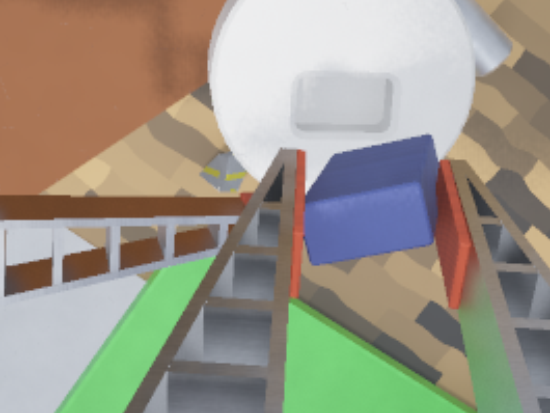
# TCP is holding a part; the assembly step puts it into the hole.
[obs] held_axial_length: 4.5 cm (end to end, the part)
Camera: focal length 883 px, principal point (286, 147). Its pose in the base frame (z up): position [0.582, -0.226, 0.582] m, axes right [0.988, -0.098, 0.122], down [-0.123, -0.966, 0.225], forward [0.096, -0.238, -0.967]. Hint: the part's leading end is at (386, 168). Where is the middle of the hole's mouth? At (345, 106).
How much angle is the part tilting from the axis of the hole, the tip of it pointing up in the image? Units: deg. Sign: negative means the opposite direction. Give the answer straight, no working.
-2

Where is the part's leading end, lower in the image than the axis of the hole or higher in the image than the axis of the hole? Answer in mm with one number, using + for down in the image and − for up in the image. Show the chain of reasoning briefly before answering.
Tip at (386, 168), hole at (345, 106)
Gap along the axis ≈ 48.4 mm
Pushed straight in, it lands at (349, 121)
Its miss has a component of 15.5 px down in the image
Scale that way ≈ 3.31 px/mm
Offset = 15.5 / 3.31 = 4.7 mm
So: 4.7

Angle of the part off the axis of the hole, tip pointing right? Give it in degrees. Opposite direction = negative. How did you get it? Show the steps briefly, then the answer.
Tip at (386, 168)
30 mm back along its center line: (372, 203)
If it were straight, that would be at (419, 210)
The difference has a component of 45.5 px left
At about 4.66 px/mm, that's 45.5 / 4.66 = 9.8 mm
Its tail end leans asin(9.8 / 30) = 19° that way, so its tip points right
So: 19

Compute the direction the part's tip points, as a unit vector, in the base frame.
[0.33, -0.03, -0.95]

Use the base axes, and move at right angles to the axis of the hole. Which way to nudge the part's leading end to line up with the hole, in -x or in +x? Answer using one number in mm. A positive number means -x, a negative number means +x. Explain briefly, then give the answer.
Move right ≈ -1.1 mm, along [1.00, -0.09, 0.00]
Move down in the image ≈ -4.7 mm, along [-0.09, -0.99, -0.04]
x: -1.1 × 1.0 + -4.7 × -0.09 = -0.7 mm
So: 0.7

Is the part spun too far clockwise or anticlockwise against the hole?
anticlockwise

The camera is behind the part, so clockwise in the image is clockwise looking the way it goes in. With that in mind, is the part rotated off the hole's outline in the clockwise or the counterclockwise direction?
It's rotated off in the counterclockwise direction.

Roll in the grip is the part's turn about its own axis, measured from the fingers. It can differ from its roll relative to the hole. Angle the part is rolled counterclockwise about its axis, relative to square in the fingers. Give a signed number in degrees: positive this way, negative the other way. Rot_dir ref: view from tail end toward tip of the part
19
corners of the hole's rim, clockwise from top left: (298, 77), (395, 79), (391, 134), (295, 132)
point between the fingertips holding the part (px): (369, 183)
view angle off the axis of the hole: 17°
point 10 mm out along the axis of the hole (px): (352, 114)
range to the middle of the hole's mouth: 26.0 cm
